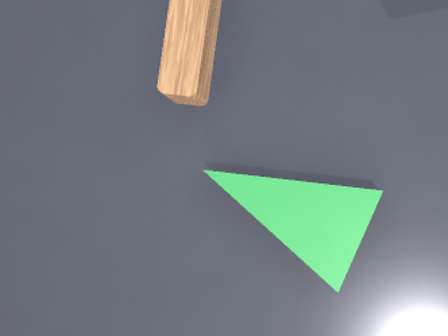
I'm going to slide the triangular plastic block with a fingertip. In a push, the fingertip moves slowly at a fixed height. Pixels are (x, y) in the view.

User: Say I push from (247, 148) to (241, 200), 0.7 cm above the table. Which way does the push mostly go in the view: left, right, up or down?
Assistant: down

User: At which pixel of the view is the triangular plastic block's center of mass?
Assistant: (308, 217)

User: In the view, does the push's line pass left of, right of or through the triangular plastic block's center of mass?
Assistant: Left of it

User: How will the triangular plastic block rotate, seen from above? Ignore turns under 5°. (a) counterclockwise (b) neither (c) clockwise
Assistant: a
